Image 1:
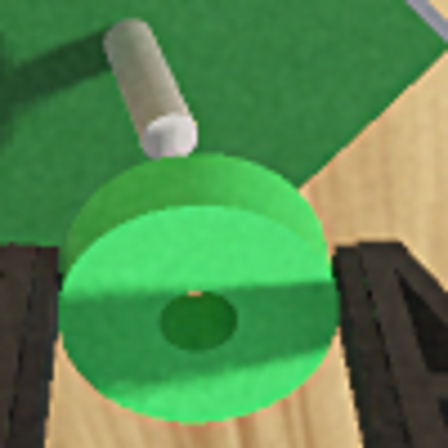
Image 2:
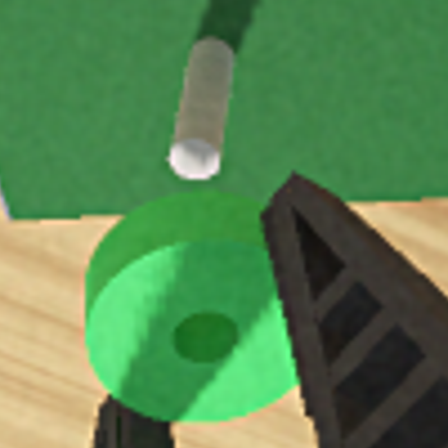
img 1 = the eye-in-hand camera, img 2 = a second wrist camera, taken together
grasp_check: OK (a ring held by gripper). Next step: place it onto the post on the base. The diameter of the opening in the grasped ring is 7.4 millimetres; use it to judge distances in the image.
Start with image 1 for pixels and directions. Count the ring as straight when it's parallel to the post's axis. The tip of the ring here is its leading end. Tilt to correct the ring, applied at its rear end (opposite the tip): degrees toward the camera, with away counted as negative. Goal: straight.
-9°

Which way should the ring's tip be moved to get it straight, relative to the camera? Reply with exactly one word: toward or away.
toward

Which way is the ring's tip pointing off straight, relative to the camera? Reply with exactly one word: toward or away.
away

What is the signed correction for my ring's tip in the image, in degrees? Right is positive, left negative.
-11°

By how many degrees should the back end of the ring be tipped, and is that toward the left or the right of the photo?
11°, toward the right.

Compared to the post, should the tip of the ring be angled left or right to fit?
Left.

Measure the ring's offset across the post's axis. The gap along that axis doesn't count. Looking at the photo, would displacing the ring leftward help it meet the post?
No

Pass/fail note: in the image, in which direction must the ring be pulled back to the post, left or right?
Right

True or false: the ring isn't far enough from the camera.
True

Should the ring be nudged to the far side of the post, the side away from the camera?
Yes

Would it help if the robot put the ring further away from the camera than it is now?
Yes
